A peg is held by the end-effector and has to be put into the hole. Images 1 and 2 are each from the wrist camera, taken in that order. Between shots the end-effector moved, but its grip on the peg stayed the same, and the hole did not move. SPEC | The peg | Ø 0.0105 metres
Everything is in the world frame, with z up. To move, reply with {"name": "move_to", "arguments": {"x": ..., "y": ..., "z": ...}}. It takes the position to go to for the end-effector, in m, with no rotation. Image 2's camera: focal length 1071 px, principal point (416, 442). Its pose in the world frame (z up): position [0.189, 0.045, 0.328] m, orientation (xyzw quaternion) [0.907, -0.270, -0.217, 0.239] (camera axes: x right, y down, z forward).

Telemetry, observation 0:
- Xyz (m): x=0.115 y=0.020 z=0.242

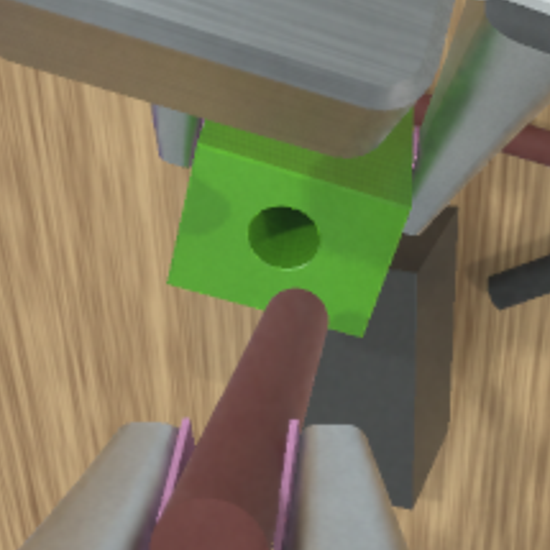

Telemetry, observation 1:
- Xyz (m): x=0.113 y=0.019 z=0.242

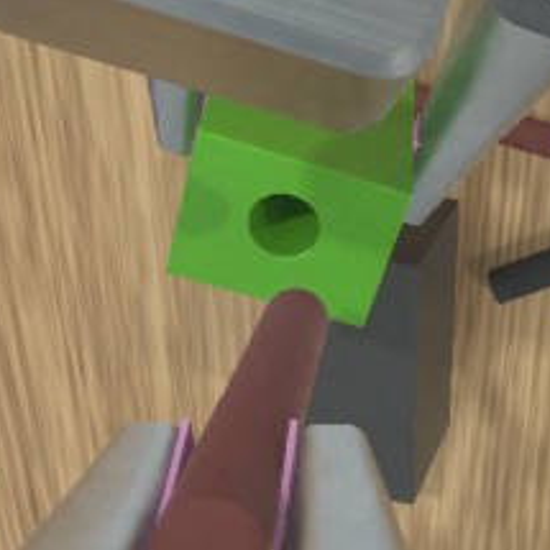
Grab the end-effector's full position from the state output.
x=0.113 y=0.019 z=0.242

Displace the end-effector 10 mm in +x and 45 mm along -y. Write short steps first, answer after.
Now at x=0.113 y=0.019 z=0.242
Move by x=0.010 y=-0.045 z=0.000
x: 0.113 + 0.010 = 0.123
y: 0.019 - 0.045 = -0.026
z: 0.242 + 0.000 = 0.242
So: {"name": "move_to", "arguments": {"x": 0.123, "y": -0.026, "z": 0.242}}
